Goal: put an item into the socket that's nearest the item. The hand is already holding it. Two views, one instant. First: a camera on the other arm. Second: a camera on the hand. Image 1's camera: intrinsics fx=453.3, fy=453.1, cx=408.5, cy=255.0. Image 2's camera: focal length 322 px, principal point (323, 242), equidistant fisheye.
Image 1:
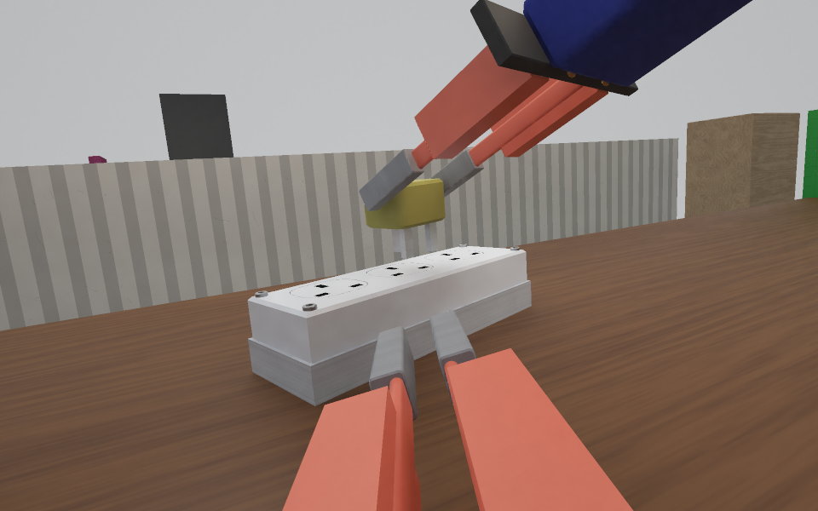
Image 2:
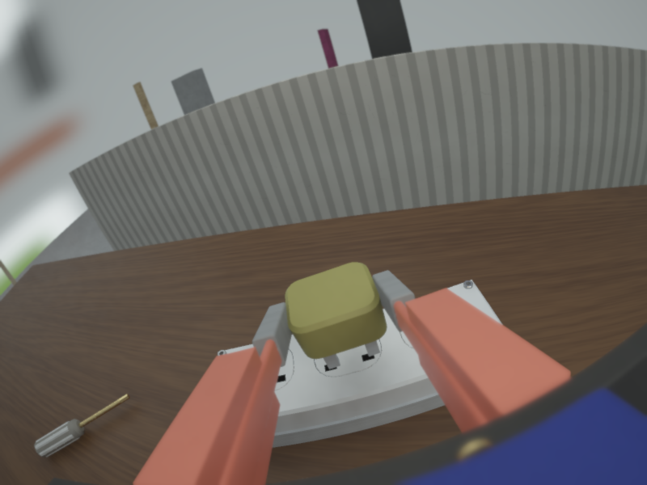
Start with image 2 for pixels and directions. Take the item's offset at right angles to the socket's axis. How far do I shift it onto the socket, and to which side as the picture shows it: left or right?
3 mm to the left
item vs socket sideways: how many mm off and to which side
3 mm, right
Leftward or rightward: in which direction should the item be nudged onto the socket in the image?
Leftward
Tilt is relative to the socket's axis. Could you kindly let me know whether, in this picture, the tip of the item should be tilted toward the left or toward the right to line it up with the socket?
The tip should be tilted toward the left.
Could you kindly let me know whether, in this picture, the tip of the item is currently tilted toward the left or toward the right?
The tip is tilted toward the right.
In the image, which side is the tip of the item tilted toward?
Right
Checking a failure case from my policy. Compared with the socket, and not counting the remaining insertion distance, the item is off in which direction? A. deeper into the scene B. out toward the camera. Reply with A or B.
B
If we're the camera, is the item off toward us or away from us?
toward us
